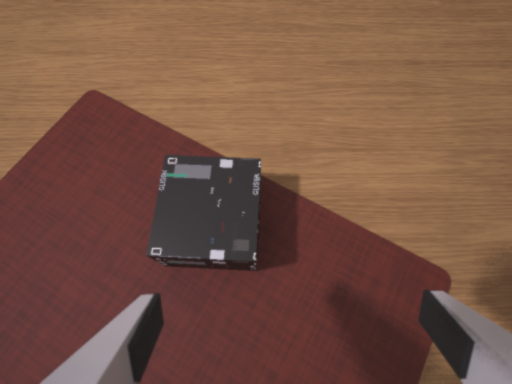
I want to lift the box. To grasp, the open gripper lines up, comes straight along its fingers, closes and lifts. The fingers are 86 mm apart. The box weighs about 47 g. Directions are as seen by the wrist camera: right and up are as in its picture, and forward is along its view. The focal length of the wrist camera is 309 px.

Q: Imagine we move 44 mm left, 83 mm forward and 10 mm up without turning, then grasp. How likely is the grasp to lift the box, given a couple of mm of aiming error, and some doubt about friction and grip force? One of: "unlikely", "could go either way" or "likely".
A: could go either way
